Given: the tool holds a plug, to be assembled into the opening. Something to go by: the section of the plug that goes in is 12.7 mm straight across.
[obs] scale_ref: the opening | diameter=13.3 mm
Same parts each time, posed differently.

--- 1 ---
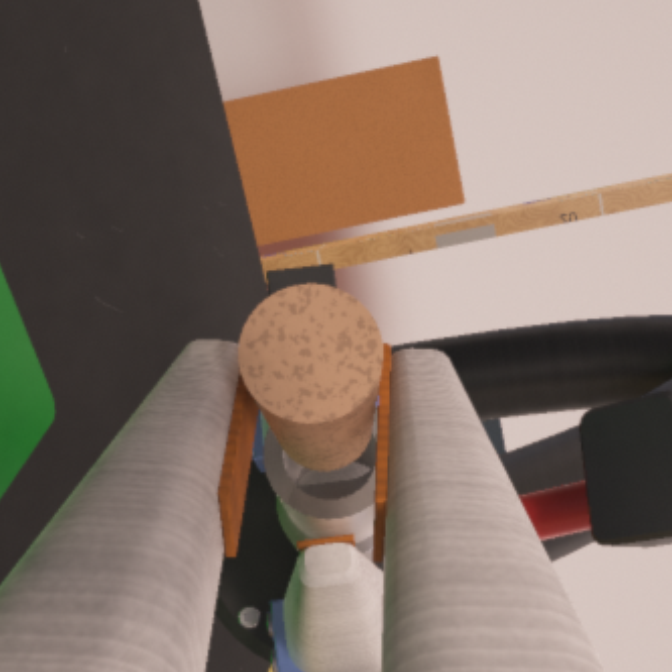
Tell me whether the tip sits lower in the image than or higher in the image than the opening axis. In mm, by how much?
0.0 mm

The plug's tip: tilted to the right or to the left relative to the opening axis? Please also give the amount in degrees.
0.0 deg

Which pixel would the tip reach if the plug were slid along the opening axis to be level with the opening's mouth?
(329, 453)

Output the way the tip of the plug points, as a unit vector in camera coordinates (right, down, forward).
[-0.05, 0.19, 0.98]

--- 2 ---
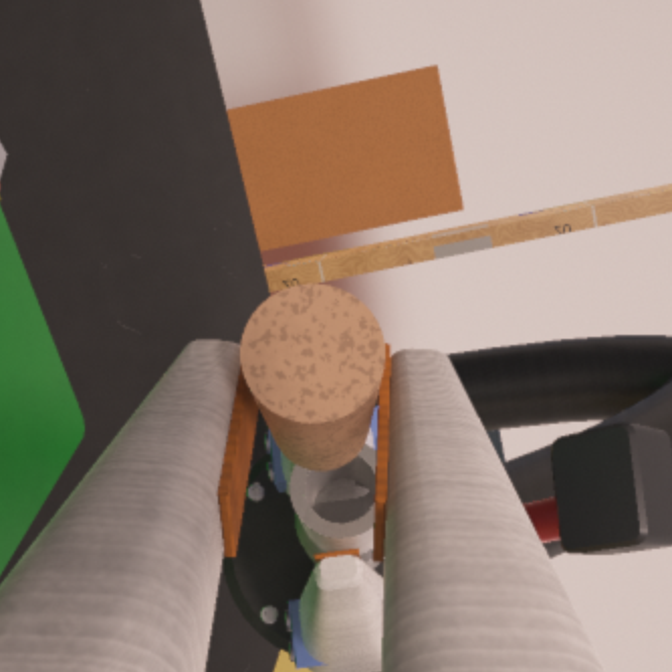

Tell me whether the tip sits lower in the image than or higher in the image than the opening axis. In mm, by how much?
Lower, 2.0 mm

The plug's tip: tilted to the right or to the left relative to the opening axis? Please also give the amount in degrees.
Left, 1.1 deg

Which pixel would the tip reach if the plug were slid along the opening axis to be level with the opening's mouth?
(336, 497)

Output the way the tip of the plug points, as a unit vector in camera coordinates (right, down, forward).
[-0.07, 0.19, 0.98]

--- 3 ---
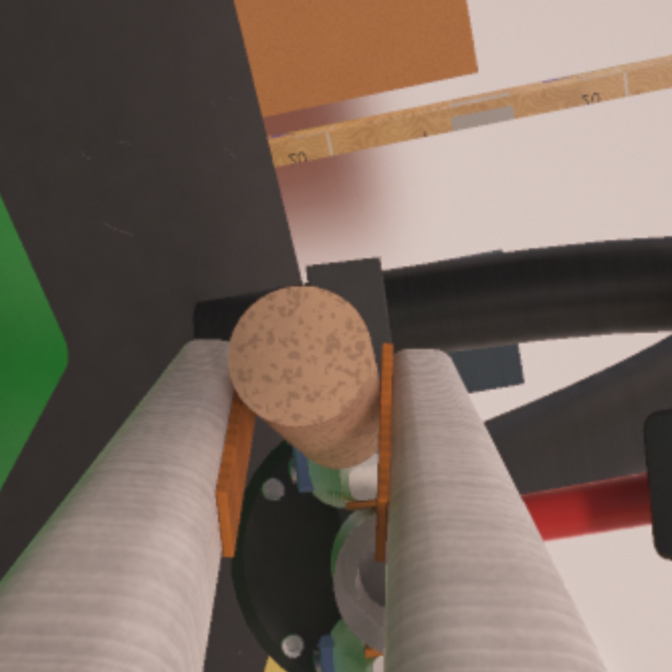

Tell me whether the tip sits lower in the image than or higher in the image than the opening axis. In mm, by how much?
Higher, 19.6 mm

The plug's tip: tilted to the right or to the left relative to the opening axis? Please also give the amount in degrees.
Right, 5.1 deg

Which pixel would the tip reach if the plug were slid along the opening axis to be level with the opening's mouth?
(339, 422)

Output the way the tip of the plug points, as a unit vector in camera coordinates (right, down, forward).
[0.05, 0.18, 0.98]

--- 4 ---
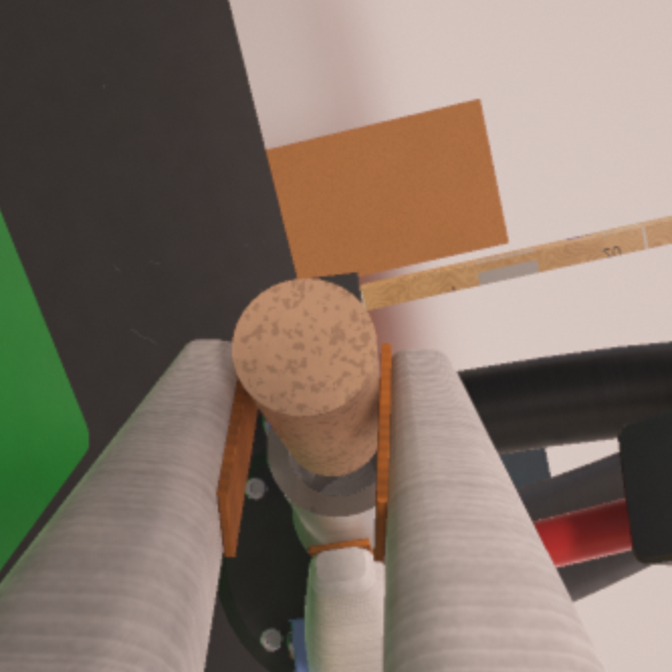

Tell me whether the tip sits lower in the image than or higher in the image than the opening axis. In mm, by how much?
Lower, 0.1 mm

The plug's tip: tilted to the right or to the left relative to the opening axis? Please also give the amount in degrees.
Right, 0.4 deg

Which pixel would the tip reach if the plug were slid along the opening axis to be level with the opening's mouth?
(338, 447)

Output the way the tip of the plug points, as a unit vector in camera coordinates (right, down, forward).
[0.01, 0.24, 0.97]

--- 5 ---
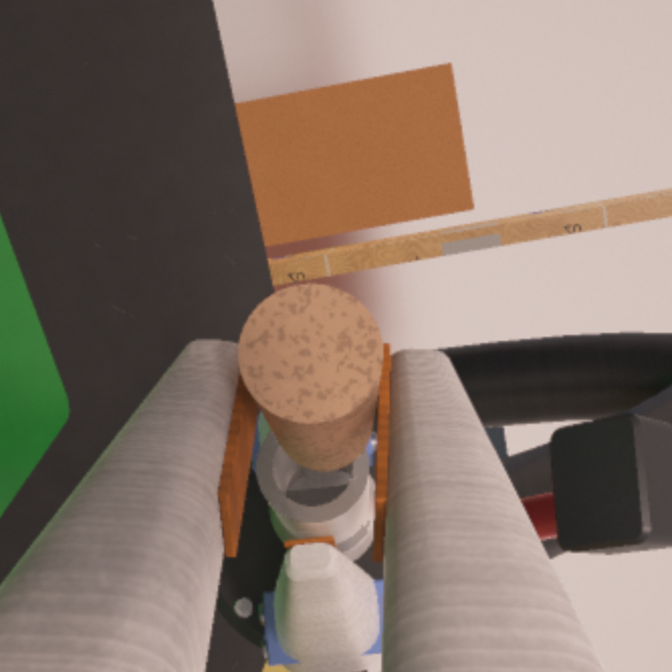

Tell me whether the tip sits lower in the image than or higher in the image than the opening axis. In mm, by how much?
Lower, 2.6 mm

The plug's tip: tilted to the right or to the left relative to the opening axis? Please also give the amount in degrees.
0.0 deg

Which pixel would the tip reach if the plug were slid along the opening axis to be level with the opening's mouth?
(335, 482)

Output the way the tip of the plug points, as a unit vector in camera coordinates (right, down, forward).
[-0.05, 0.19, 0.98]

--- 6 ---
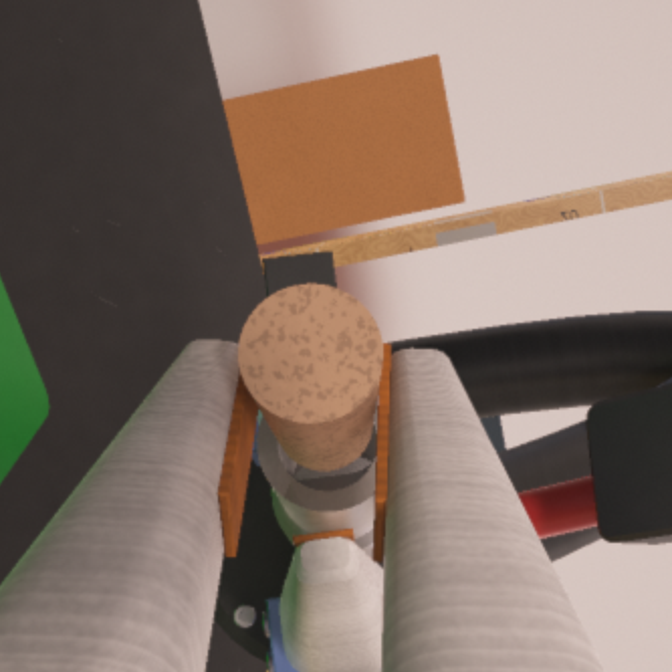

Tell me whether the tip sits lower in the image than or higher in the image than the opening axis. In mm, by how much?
0.0 mm

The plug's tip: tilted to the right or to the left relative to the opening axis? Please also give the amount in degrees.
0.0 deg

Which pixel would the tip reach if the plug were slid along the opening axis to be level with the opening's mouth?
(327, 441)

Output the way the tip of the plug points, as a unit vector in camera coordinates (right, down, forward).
[-0.05, 0.19, 0.98]

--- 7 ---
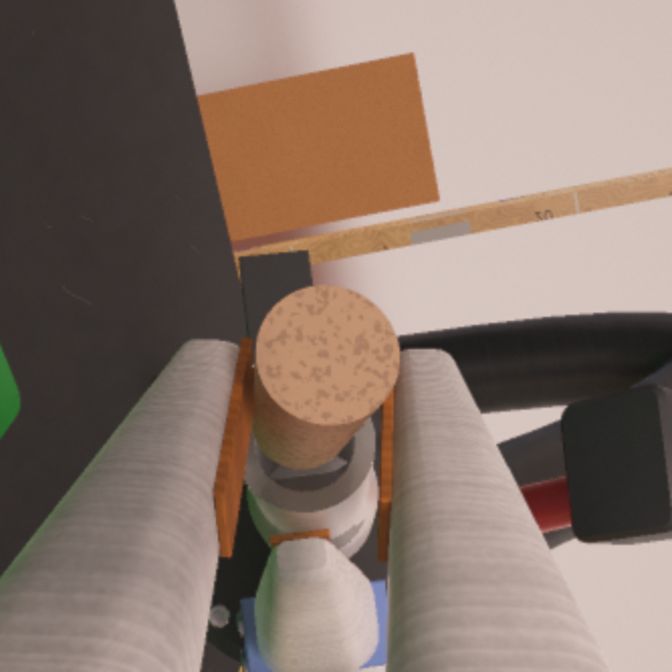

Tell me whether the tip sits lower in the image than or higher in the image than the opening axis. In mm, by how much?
Higher, 0.3 mm

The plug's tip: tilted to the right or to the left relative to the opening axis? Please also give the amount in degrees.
Left, 6.8 deg

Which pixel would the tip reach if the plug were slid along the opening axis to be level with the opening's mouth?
(304, 440)

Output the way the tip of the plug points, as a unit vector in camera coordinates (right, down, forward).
[-0.19, 0.18, 0.96]

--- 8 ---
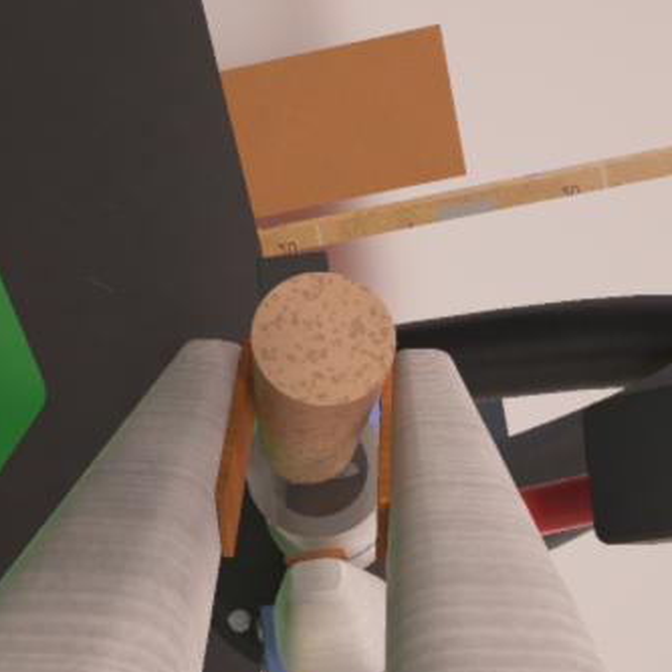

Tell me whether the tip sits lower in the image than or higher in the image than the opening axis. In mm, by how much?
Higher, 2.1 mm

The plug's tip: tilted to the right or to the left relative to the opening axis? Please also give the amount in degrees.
Left, 6.0 deg

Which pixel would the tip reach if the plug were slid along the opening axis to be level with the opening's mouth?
(312, 451)

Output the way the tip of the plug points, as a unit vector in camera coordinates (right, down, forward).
[-0.15, 0.29, 0.94]
